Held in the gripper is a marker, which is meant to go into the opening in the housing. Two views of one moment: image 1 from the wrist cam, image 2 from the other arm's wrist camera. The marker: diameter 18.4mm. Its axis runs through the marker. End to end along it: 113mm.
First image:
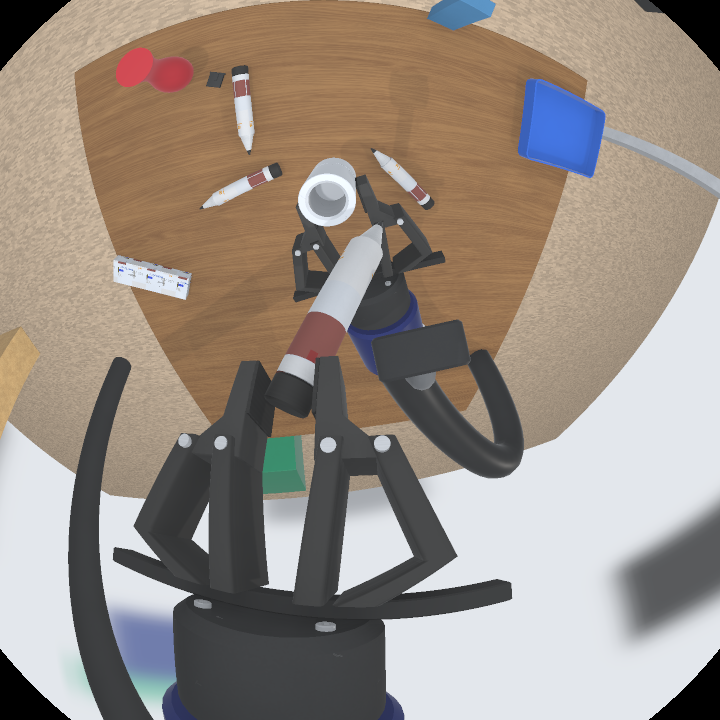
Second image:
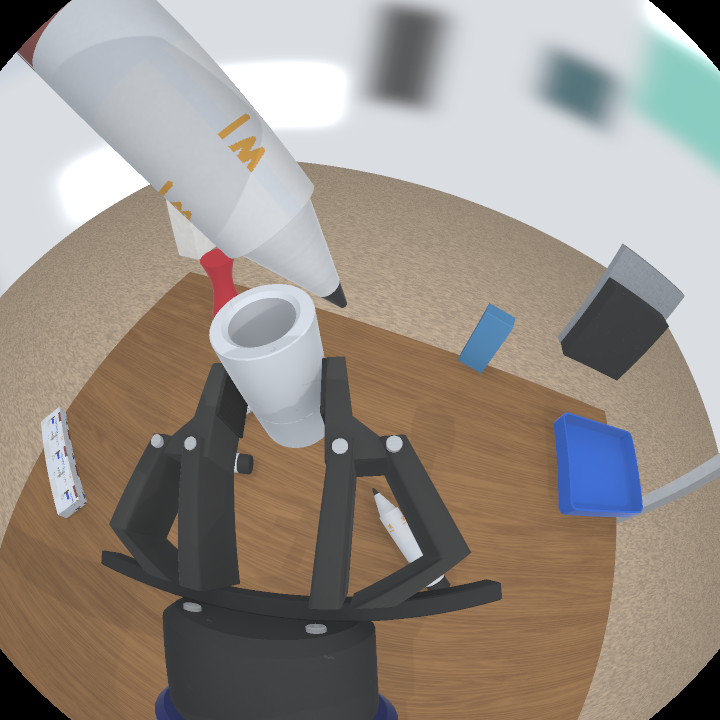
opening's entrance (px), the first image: (326,200)
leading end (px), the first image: (381,222)
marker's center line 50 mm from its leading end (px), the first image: (347,283)
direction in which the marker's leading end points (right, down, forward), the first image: [0.36, -0.85, 0.39]
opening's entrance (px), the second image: (259,316)
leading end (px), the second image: (343,304)
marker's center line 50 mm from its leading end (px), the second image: (170,111)
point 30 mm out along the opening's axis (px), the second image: (231,230)
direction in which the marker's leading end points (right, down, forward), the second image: [0.45, 0.45, 0.77]
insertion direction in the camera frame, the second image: [0.03, 0.64, 0.77]
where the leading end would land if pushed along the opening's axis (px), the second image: (348,354)
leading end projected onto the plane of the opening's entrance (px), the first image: (379,212)
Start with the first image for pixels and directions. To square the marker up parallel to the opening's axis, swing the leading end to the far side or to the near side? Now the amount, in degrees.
far side, 17°
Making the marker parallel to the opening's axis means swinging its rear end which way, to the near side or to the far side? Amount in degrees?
near side, 17°
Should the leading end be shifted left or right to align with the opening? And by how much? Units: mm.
left, 32.0 mm
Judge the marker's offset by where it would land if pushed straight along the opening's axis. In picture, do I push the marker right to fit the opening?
No
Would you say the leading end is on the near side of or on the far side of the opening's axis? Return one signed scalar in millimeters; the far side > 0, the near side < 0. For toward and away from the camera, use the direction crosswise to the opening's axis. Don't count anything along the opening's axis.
7.0
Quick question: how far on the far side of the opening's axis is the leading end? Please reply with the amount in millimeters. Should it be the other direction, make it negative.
7.0
